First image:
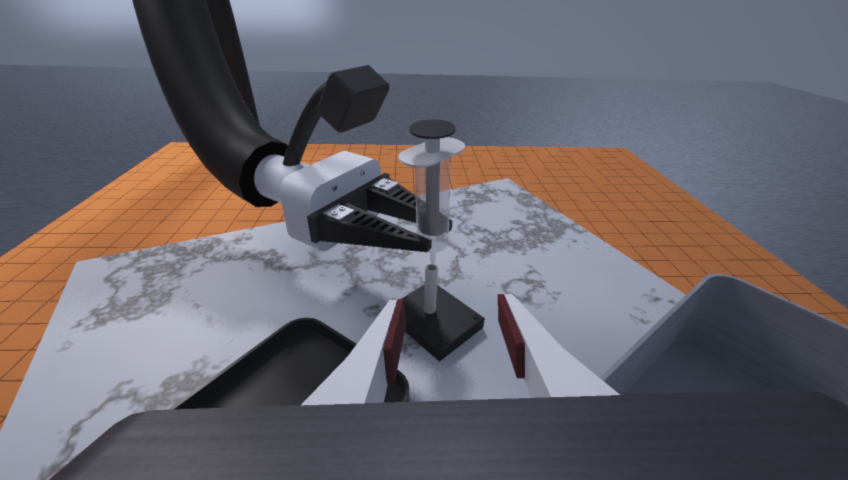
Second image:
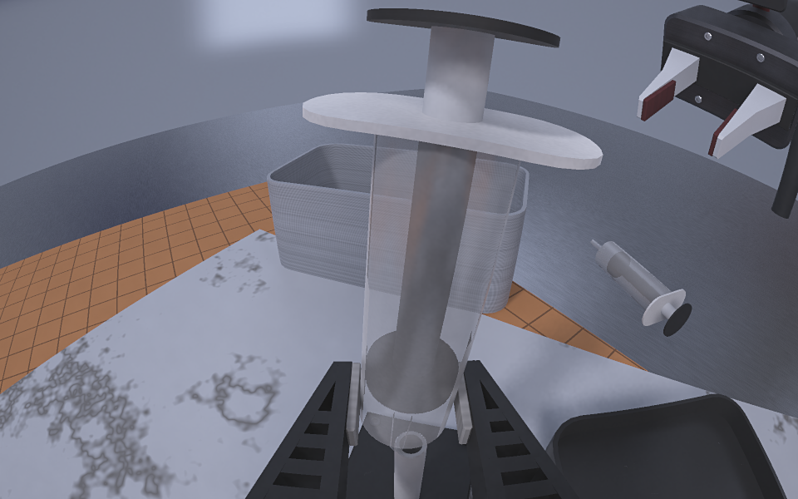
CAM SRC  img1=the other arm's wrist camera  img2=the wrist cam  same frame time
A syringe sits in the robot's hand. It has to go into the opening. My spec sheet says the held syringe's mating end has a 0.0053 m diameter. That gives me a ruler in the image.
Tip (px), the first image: (432, 262)
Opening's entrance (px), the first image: (431, 267)
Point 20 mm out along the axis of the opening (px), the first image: (432, 247)
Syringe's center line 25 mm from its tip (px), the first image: (432, 237)
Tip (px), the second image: (396, 445)
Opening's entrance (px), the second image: (410, 444)
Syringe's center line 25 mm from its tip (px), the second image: (405, 400)
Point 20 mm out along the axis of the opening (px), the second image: (413, 409)
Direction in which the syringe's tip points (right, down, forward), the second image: [-0.08, 0.85, 0.52]
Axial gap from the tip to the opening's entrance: 2.0 mm
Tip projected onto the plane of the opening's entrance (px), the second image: (396, 448)
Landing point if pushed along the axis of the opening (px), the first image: (432, 264)

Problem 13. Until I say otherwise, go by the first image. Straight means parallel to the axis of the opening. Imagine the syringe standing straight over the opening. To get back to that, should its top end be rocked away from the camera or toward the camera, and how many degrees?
Away from the camera, 4 degrees.

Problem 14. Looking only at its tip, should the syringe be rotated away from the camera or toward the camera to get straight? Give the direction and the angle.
Toward the camera, 4°

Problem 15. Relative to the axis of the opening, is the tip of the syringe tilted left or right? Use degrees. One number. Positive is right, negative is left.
2

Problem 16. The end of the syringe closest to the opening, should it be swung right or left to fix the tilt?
It should be swung left.

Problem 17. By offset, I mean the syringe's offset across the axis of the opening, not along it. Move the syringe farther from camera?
No

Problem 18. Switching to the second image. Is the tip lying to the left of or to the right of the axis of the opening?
Left

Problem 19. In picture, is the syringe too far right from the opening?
No
